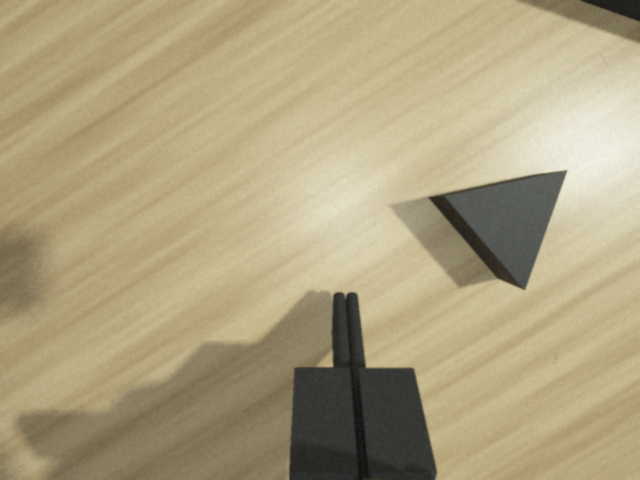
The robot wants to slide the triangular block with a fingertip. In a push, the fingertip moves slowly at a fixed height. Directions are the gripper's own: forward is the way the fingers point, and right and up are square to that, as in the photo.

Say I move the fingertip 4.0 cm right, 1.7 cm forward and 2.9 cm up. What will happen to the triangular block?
It slides, and turns clockwise by about 30° (seen from above).
